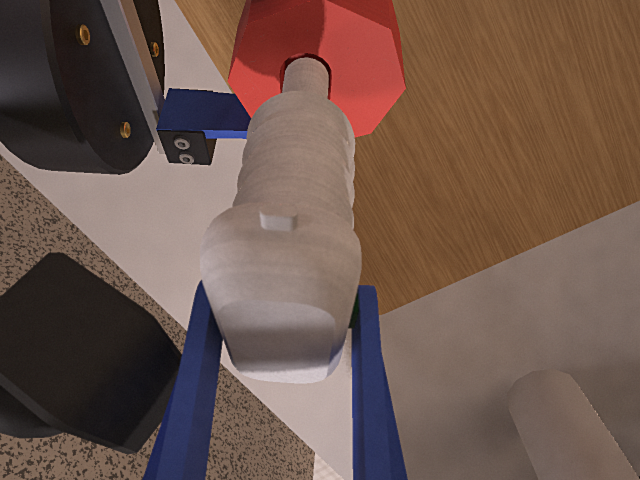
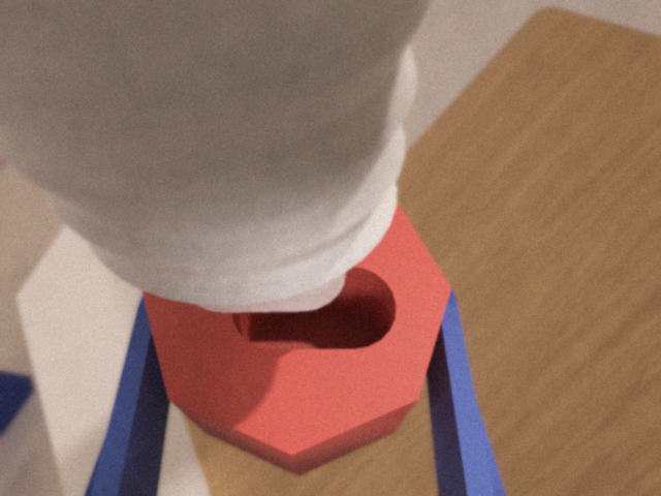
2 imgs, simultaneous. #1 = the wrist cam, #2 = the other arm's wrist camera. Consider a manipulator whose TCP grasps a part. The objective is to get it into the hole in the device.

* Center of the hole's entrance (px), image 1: (305,92)
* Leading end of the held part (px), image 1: (306,94)
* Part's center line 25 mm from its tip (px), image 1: (299,159)
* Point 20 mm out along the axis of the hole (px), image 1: (302,141)
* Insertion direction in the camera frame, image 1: [0.03, -0.86, 0.51]
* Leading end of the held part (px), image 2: (265,277)
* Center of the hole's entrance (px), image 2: (313,305)
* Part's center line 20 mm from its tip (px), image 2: (241,199)
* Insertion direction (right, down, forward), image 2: [0.00, 0.52, 0.86]
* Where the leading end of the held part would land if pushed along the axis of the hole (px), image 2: (271,302)
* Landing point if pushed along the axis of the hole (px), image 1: (307,73)
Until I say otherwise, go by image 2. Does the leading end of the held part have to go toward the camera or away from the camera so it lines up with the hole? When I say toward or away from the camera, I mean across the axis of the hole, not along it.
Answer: Toward
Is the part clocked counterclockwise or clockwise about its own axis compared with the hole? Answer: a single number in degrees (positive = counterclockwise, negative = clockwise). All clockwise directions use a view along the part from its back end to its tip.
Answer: 0.0
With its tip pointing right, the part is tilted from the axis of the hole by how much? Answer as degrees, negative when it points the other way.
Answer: 2.7
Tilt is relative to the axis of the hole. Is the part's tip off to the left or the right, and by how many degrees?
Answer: The right, 2.7°
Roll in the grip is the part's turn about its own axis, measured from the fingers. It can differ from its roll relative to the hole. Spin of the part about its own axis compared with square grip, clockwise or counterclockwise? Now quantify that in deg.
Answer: 0.0°
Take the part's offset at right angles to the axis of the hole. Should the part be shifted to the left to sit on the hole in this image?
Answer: No
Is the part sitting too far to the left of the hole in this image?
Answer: Yes
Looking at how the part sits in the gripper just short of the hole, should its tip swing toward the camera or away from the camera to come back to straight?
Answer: Its tip should swing 1.6° toward the camera.
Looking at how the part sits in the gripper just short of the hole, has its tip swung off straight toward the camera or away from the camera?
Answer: Its tip has swung 1.6° away from the camera.
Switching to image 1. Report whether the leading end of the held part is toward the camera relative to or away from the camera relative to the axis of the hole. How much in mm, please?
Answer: Toward, 7.3 mm
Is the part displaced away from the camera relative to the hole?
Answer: No
